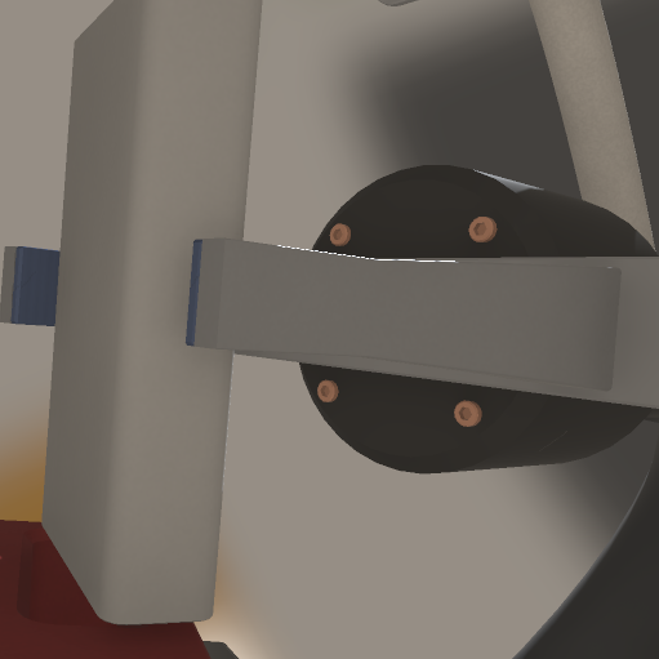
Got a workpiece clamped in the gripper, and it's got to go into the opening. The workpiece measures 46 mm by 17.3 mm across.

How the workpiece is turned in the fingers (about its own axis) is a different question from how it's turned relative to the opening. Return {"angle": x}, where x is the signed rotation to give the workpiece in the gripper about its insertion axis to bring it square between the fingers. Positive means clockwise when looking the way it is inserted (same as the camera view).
{"angle": -19}
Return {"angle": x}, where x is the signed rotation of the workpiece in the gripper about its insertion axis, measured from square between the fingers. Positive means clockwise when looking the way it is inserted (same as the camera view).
{"angle": 19}
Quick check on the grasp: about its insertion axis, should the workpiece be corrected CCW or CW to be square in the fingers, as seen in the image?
CCW
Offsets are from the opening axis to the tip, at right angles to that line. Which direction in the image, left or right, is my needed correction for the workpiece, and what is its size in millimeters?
Left, 5.5 mm
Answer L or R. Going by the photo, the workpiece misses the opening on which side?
R
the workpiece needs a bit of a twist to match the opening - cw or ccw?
cw
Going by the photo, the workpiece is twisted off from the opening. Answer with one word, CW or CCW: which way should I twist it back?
CW
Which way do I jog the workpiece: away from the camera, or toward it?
away
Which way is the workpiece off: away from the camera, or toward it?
toward
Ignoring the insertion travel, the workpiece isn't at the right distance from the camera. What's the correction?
Move it farther from the camera.
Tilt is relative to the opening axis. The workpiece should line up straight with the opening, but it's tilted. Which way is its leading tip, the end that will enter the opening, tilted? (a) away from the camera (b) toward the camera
a
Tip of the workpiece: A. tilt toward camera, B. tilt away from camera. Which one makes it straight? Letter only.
A
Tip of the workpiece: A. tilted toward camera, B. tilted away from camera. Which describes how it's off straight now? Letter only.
B
